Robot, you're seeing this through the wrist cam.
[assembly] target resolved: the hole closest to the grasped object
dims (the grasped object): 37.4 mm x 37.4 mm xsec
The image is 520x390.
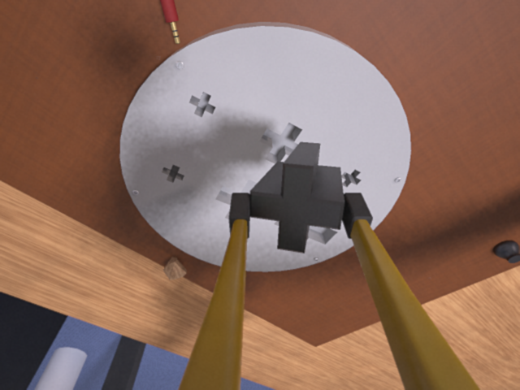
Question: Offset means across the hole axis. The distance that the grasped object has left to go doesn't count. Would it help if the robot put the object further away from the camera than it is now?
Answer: Yes
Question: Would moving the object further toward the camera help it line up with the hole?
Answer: No
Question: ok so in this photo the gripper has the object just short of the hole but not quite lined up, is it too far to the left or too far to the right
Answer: too far to the right
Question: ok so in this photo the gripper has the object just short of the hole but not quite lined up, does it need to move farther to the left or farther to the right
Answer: farther to the left
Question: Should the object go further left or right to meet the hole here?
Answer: left
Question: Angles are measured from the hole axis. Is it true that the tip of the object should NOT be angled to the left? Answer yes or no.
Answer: no
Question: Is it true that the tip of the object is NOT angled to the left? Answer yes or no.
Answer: yes
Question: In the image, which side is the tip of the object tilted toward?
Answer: Right
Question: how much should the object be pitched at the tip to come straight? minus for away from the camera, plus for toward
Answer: +22.4°
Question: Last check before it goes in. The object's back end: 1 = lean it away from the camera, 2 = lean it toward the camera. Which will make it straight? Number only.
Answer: 1
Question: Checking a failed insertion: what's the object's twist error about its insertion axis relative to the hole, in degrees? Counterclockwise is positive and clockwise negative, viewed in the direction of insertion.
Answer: 28.4°
